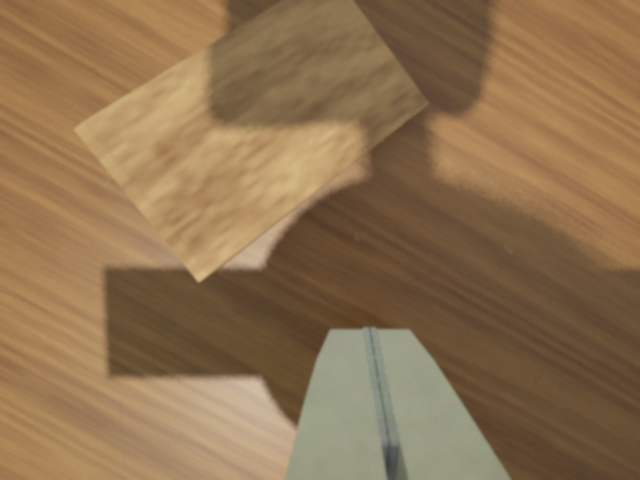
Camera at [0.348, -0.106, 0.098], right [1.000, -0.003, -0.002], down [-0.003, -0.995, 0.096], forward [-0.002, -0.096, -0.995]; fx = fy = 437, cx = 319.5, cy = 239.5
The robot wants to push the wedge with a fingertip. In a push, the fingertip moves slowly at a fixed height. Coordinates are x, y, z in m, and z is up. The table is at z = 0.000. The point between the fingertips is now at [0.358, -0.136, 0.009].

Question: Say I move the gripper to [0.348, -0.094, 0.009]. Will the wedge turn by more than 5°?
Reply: Yes
